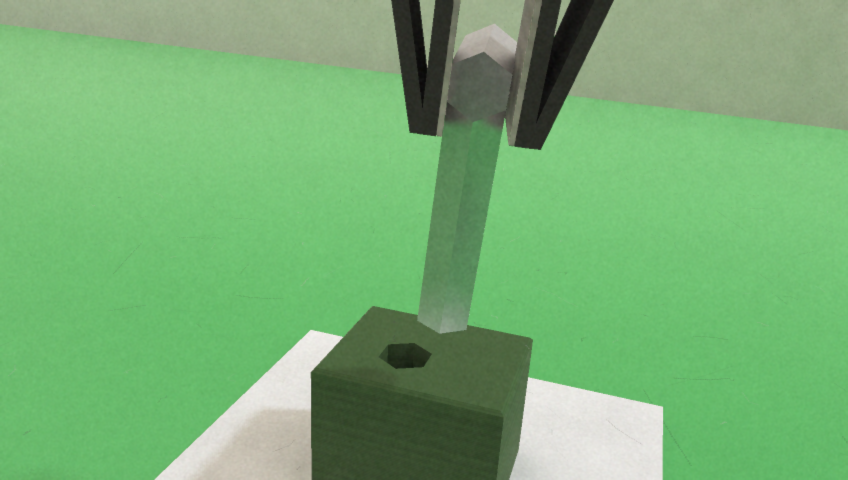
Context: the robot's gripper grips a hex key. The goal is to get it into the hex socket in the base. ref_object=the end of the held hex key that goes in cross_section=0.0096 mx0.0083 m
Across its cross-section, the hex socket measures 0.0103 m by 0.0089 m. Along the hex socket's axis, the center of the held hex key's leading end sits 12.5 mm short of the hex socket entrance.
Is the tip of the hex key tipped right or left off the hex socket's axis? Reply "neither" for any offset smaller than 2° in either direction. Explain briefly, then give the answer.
Tip at (443, 319)
30 mm back along its center line: (469, 155)
If it were straight, that would be at (456, 145)
The difference has a component of 12.7 px right
At about 6.64 px/mm, that's 12.7 / 6.64 = 1.9 mm
Its upper end leans asin(1.9 / 30) = 4° that way, so its tip points left
So: Left

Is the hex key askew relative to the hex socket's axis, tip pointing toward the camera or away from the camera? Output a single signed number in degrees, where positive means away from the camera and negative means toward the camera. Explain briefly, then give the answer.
If it were straight, the hex key would be seen about 63° from end-on
It's seen about 55° from end-on
Its upper end leans 63 - 55 = 8° toward the camera, so its tip points away from the camera
So: 8

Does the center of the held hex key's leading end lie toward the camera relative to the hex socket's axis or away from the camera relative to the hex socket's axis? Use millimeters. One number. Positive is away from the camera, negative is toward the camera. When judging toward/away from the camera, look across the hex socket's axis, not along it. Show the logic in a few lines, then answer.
Tip at (443, 319), hex socket at (405, 355)
Gap along the axis ≈ 12.5 mm
Pushed straight in, it lands at (438, 382)
Its miss has a component of 25.1 px toward the camera
Scale that way ≈ 2.92 px/mm
Offset = 25.1 / 2.92 = 8.6 mm
So: -8.6

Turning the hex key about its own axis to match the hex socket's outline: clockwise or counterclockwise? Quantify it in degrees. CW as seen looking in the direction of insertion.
Clockwise, 10°
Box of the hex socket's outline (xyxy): [379, 343, 431, 368]
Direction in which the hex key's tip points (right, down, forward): [-0.11, 0.86, 0.50]
